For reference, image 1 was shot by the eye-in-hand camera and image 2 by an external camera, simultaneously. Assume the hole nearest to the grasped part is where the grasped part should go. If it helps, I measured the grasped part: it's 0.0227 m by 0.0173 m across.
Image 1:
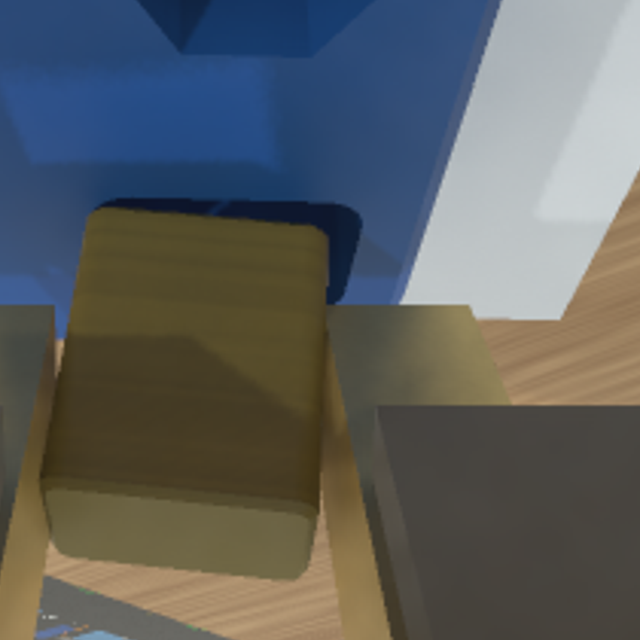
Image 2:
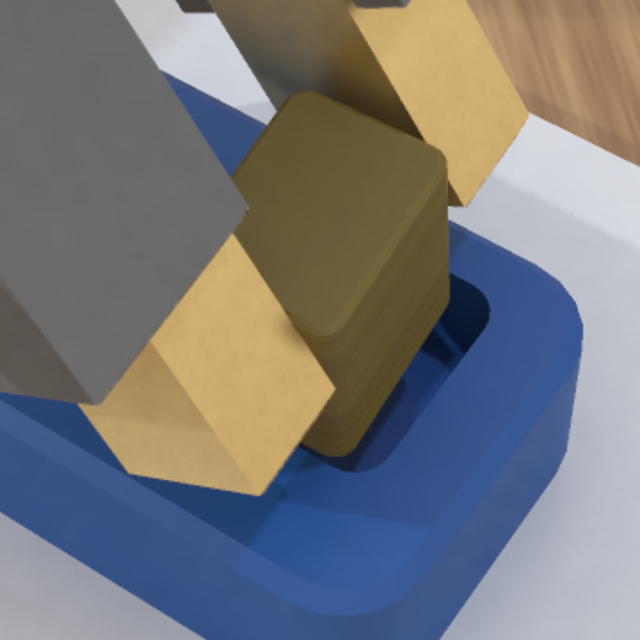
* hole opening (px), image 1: [222, 258]
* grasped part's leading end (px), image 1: [206, 259]
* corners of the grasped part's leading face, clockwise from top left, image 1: [94, 205], [322, 225], [309, 309], [103, 290]
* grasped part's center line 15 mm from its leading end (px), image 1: [191, 406]
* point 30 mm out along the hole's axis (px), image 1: [227, 575]
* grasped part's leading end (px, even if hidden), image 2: [327, 341]
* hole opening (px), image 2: [350, 343]
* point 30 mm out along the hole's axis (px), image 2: [352, 165]
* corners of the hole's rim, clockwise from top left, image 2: [335, 212], [505, 301], [366, 486], [193, 386]
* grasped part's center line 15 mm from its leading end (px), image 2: [319, 267]
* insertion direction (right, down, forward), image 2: [0.05, 0.58, 0.81]
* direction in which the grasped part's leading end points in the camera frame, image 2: [0.10, 0.51, 0.85]
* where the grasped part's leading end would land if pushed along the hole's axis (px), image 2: [327, 347]
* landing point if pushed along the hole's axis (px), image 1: [206, 248]
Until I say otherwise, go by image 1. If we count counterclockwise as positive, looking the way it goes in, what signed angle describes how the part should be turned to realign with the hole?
-2°
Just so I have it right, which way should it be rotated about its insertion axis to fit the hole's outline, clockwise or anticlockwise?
Clockwise
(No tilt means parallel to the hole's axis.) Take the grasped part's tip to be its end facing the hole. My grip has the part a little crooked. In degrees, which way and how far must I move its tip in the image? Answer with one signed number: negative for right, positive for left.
6°
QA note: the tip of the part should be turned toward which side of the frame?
Left
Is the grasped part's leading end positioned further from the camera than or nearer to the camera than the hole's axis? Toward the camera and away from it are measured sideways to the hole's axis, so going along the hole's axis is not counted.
nearer
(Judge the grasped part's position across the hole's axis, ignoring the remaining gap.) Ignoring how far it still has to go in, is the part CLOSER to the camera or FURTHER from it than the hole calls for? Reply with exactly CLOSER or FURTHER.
CLOSER
